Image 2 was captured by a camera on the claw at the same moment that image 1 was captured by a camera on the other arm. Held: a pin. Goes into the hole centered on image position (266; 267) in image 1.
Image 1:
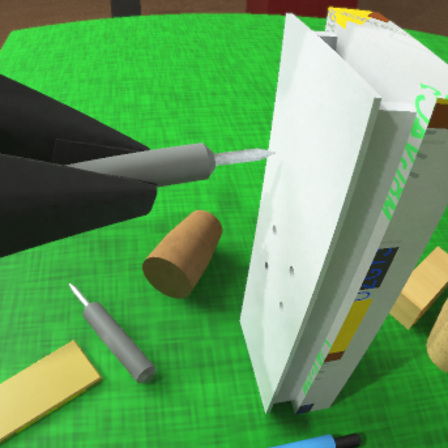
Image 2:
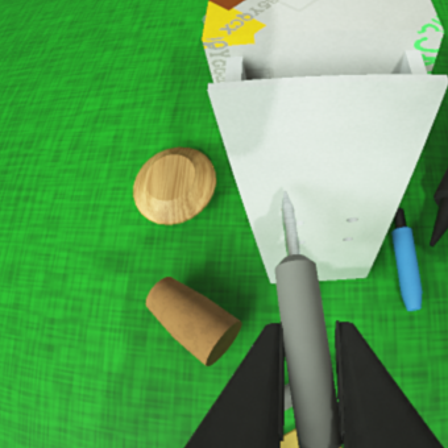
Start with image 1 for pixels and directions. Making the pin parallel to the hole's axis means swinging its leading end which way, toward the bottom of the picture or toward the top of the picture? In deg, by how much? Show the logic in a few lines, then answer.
Leading end at [275, 152]
30 mm back along its center line: [154, 168]
If it were straight, that would be at [153, 162]
The difference has a component of 7.2 px toward the bottom of the picture
At about 4.2 px/mm, that's 7.2 / 4.2 = 1.7 mm
Its tail end leans asin(1.7 / 30) = 3° that way, so its leading end points toward the top of the picture
Answer: Down, 3 deg

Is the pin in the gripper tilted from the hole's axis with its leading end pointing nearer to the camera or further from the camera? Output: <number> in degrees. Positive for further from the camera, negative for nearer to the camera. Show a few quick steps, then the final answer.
Leading end at [275, 152]
30 mm back along its center line: [154, 168]
If it were straight, that would be at [153, 162]
The difference has a component of 1.1 px nearer to the camera
At about 0.66 px/mm, that's 1.1 / 0.66 = 1.7 mm
Its tail end leans asin(1.7 / 30) = 3° that way, so its leading end points further from the camera
Answer: 3

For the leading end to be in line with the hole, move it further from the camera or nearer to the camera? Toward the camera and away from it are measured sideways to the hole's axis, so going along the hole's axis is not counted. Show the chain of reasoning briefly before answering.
Image 1: leading end at [275, 152], hole at [266, 267]
Image 2: leading end at [285, 190], hole at [299, 242]
Let g be the gap along the axis, d the offset away from image 1's camera, and s the offset downward in image 1
s ≈ -30.9 mm
In image 1 it looks -6.0 mm out along the axis: 0.96 g + 0.29 d + 0.03 s = -6.0
In image 2 it looks -2.7 mm across the axis (right is positive): -0.72 d + 0.7 s = -2.7
Solving: g = 2.7 mm, d = -26.3 mm
Answer: Further

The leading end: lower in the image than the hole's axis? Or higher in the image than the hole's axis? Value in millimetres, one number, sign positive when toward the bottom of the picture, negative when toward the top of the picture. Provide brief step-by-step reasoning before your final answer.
Leading end at [275, 152], hole at [266, 267]
Gap along the axis ≈ 2.7 mm
Pushed straight in, it lands at [285, 152]
Its miss has a component of 112.5 px toward the top of the picture
Scale that way ≈ 3.64 px/mm
Offset = 112.5 / 3.64 = 30.9 mm
Answer: -30.9
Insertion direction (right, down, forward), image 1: [0.99, -0.13, 0.06]
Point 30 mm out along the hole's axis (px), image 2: [305, 335]
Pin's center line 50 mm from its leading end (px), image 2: [317, 419]
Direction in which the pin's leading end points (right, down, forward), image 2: [-0.14, -0.90, 0.42]
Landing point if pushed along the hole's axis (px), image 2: [284, 180]
